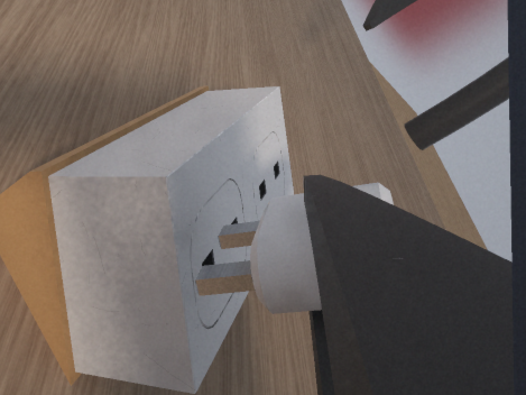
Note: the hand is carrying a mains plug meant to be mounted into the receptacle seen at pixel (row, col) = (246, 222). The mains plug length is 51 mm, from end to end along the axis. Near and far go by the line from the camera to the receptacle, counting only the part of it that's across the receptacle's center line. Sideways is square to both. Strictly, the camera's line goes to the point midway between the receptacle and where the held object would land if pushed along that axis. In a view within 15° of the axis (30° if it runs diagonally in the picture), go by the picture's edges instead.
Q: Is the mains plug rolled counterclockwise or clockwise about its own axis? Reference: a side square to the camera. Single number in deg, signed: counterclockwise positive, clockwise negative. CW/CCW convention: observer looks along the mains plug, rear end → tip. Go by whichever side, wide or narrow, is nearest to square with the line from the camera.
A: 27
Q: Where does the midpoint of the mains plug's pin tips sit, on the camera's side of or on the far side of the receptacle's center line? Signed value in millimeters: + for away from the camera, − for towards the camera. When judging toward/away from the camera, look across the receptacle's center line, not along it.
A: -22.5
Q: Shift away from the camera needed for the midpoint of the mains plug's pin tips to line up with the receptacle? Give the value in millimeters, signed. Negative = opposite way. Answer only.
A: 22.5
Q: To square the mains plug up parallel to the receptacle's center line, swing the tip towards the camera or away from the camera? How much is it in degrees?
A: away, 3°
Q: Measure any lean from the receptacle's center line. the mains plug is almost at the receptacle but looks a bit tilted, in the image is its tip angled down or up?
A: its tip is angled down.
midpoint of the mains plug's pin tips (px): (211, 257)
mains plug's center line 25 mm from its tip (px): (300, 246)
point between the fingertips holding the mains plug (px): (313, 236)
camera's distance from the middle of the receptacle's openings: 17.1 cm
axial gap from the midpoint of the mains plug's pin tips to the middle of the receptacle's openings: 6.3 mm
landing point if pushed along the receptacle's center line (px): (190, 255)
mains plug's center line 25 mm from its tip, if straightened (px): (300, 263)
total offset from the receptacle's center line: 22.7 mm
